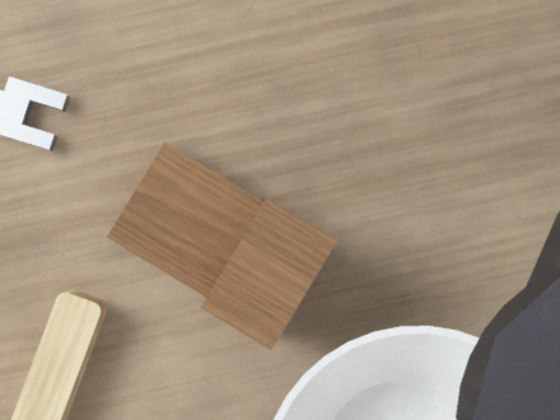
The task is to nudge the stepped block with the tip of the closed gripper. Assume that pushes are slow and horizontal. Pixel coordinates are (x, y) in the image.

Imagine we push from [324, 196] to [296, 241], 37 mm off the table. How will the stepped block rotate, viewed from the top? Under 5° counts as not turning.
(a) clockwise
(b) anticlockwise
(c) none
a
